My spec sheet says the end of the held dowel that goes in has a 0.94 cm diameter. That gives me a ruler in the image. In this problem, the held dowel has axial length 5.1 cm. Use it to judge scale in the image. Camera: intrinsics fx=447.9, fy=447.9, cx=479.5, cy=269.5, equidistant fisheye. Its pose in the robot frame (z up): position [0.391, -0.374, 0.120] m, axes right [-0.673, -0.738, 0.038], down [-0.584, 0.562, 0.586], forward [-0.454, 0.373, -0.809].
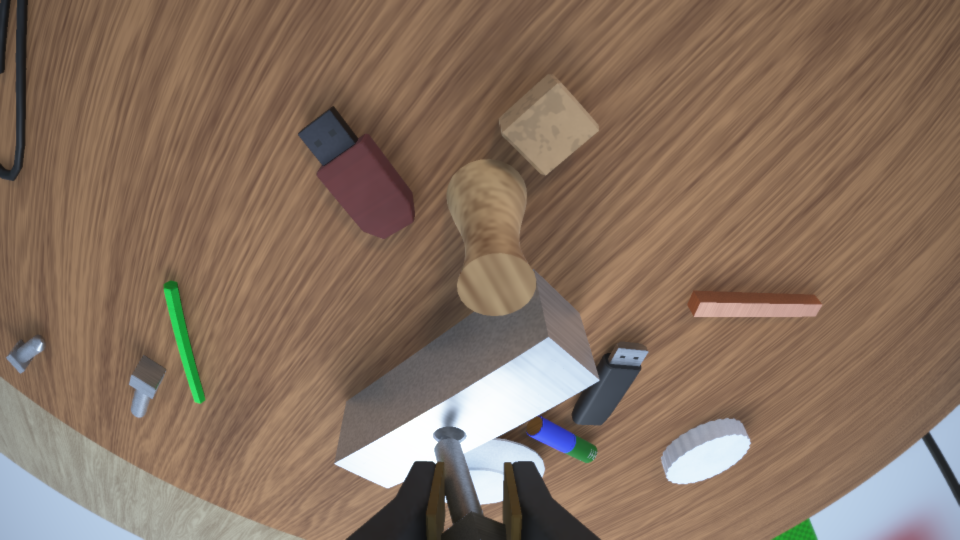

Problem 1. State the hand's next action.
Tilt the held dowel's rear end 11° left and 14° away from the camera, pivoting on its tip. Shift the held dowel 1.8 mm right and 1.5 mm away from the camera. Then slide it straight in.
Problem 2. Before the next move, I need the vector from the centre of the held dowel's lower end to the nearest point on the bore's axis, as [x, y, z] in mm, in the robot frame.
[-2.3, -0.2, 0.0]
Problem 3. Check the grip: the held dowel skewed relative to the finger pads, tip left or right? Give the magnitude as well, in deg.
left, 14°
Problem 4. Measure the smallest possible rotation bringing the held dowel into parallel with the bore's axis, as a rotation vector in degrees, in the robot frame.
[-18, -2, 0]
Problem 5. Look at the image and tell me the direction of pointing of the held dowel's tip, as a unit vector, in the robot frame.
[-0.03, 0.31, -0.95]
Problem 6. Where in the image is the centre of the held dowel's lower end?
(444, 437)
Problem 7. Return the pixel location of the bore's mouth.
(449, 435)
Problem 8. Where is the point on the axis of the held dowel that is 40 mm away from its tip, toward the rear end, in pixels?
(470, 528)
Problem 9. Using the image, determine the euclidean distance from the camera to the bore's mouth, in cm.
16.1 cm
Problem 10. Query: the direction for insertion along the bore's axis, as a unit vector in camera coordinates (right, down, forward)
[-0.04, -0.59, 0.81]
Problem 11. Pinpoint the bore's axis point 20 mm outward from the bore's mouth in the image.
(449, 485)
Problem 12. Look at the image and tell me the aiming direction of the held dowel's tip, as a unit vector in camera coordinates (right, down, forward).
[-0.24, -0.37, 0.90]
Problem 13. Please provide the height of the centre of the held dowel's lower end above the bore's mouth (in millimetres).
1.6 mm
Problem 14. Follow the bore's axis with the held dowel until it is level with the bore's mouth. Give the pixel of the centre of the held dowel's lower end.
(444, 433)
